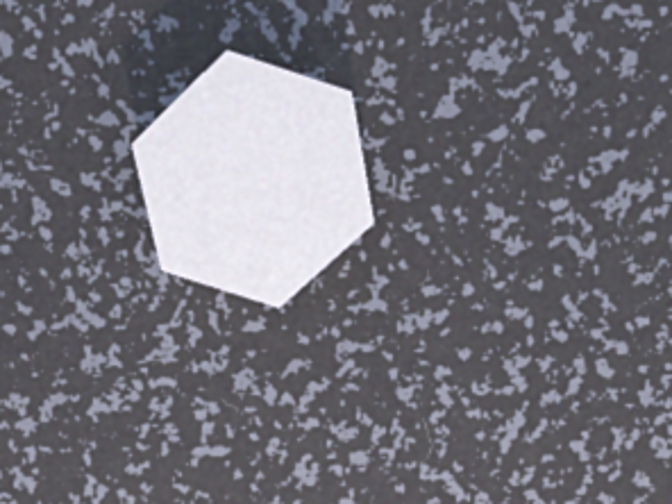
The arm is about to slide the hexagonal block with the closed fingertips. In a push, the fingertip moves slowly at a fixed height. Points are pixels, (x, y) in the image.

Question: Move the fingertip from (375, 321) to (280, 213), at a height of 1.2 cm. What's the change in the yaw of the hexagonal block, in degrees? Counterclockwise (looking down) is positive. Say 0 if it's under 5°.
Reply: 0
